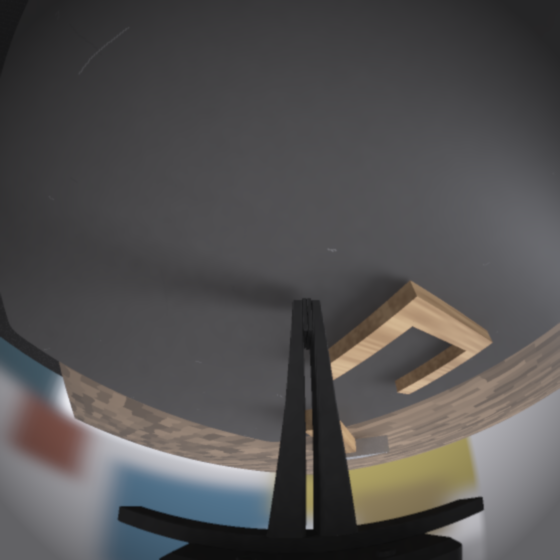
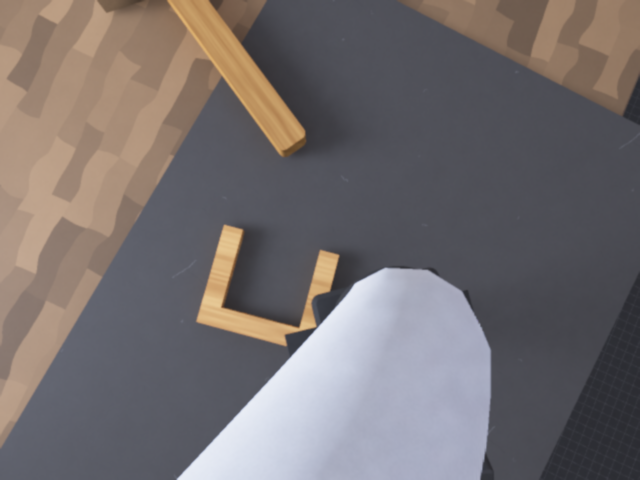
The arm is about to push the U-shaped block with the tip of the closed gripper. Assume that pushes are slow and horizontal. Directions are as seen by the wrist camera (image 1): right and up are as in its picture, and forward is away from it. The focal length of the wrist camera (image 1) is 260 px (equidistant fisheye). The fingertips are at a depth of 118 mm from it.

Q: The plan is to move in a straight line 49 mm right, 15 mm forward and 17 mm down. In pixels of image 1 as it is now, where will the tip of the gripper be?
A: (389, 335)

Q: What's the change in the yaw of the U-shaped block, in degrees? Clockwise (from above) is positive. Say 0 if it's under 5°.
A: 0
